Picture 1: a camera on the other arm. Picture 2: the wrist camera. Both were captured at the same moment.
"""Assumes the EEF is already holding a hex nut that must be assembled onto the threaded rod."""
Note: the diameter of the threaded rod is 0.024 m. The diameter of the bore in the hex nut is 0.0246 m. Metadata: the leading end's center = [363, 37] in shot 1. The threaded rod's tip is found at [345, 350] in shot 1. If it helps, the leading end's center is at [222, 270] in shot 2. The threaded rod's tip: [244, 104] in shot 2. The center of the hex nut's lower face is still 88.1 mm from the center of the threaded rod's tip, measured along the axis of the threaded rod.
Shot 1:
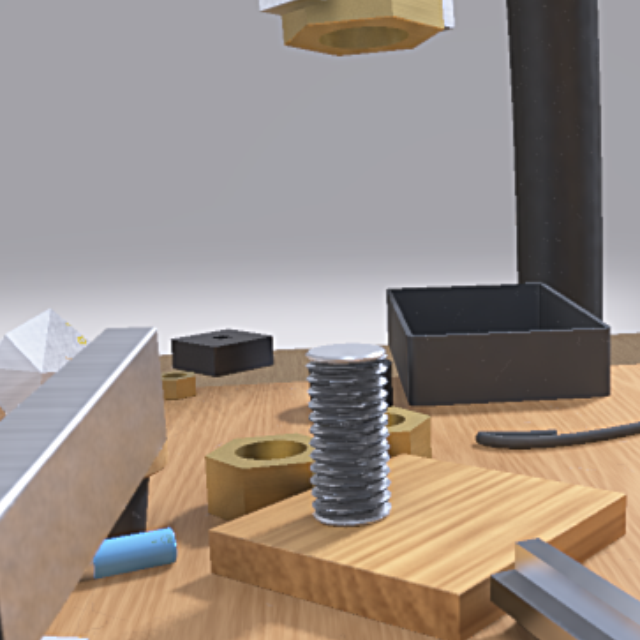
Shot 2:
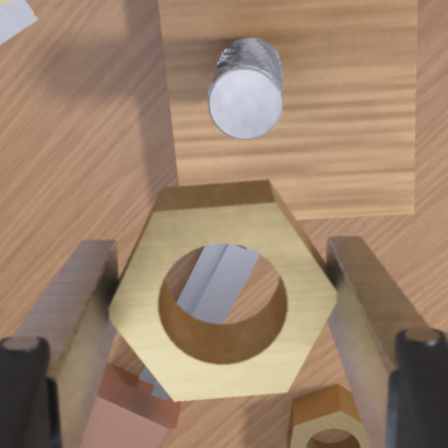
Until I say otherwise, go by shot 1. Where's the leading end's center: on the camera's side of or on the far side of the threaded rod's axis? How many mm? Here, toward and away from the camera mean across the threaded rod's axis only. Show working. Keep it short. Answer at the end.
Shot 1: leading end at [363, 37], threaded rod at [345, 350]
Shot 2: leading end at [222, 270], threaded rod at [244, 104]
Let g be the gap along the axis, d the offset away from shot 1's camera, and s the offset to the right in shot 1
s ≈ 8.2 mm
In shot 1 it looks 84.7 mm out along the axis: 0.98 g + 0.19 d = 84.7
In shot 2 it looks 35.3 mm out along the axis: 0.26 g - 0.77 d + 0.58 s = 35.3
Solving: g = 88.3 mm, d = -9.8 mm
So: 9.8 mm to the camera's side

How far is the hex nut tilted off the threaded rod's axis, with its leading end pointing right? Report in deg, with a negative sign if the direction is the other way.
+3

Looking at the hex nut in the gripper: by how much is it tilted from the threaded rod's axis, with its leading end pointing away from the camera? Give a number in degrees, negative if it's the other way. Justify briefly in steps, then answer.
If it were straight, the hex nut would be seen about 95° from end-on
It's seen about 103° from end-on
Its rear end leans 103 - 95 = 8° away from the camera, so its leading end points towards the camera
So: -8

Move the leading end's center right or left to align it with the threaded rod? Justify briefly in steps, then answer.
Leading end at [363, 37], threaded rod at [345, 350]
Gap along the axis ≈ 88.1 mm
Pushed straight on, it lands at [374, 355]
Its miss has a component of 28.6 px right
Scale that way ≈ 3.48 px/mm
Offset = 28.6 / 3.48 = 8.2 mm
So: left

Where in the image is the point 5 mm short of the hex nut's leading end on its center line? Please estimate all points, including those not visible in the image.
[362, 19]

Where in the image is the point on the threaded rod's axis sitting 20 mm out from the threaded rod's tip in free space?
[343, 282]

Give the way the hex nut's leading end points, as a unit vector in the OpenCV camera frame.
[0.08, 1.00, 0.03]

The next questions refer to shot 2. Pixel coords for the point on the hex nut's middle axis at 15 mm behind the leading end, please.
[222, 295]

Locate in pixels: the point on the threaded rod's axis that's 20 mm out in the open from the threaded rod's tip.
[242, 123]

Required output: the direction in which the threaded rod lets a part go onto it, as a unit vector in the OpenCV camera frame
[0.03, -0.42, 0.91]

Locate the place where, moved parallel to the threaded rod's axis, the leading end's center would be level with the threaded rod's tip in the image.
[240, 144]

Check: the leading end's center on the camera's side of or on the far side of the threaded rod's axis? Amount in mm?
12.9 mm to the far side
